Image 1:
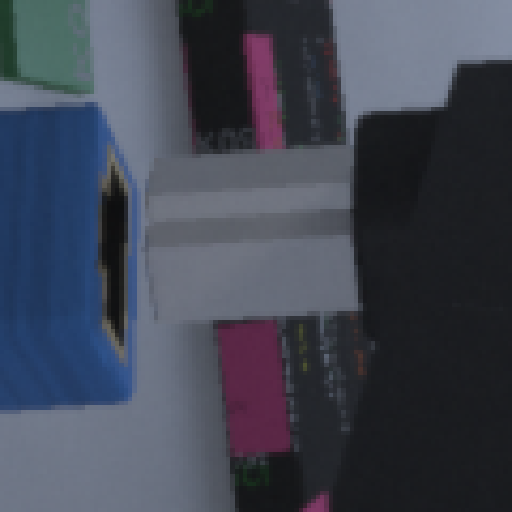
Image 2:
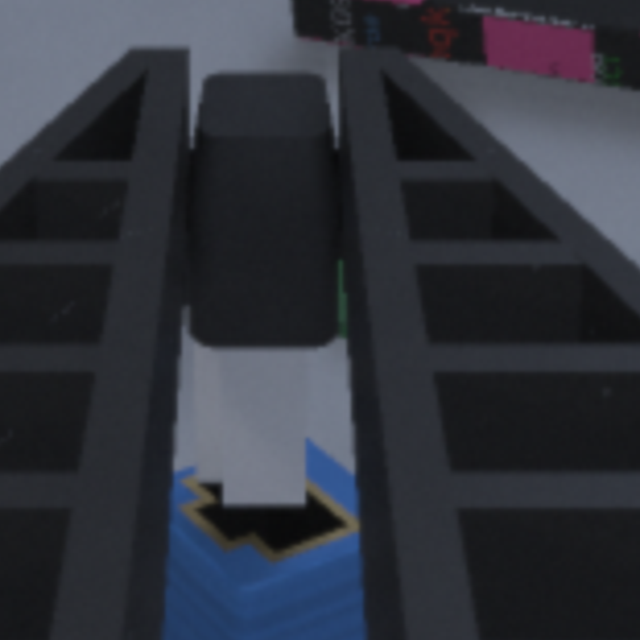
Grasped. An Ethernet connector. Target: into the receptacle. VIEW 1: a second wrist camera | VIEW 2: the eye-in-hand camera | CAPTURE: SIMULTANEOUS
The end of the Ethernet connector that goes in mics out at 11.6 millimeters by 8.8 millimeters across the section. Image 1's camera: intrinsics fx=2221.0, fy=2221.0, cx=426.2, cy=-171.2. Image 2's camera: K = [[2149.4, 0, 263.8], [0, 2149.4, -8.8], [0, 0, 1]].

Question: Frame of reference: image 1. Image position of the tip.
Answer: [157, 239]

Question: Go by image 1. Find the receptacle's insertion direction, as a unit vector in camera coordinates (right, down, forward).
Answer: [-1.00, 0.08, 0.03]

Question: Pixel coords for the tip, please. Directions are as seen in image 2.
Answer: [264, 467]

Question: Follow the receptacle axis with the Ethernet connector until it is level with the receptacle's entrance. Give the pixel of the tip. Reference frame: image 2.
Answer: [264, 499]

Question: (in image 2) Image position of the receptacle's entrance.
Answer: [271, 503]

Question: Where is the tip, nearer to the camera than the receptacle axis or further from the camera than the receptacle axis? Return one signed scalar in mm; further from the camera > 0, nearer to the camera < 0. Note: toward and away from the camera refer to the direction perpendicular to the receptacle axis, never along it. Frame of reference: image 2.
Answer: 0.6

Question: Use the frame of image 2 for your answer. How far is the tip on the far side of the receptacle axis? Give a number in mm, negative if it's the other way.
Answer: 0.6

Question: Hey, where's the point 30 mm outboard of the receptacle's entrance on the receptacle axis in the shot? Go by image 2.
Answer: [272, 169]

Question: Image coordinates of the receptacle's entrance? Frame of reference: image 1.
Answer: [116, 254]

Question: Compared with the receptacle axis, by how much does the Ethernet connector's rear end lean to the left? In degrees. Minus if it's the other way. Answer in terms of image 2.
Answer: 0

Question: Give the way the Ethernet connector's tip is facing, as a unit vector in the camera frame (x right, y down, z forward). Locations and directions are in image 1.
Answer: [-1.00, 0.07, 0.03]

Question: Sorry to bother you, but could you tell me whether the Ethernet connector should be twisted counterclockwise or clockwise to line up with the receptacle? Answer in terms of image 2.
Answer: Counterclockwise

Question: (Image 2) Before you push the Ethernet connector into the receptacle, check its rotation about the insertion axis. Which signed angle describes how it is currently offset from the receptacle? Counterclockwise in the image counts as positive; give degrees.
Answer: -33°

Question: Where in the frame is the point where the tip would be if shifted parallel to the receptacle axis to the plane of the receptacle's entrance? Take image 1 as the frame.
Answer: [116, 242]

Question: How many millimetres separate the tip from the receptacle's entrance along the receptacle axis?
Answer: 3.1 mm

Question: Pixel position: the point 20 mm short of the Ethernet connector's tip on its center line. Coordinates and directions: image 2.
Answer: [264, 246]

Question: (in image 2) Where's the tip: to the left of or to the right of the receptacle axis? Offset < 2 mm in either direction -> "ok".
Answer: ok
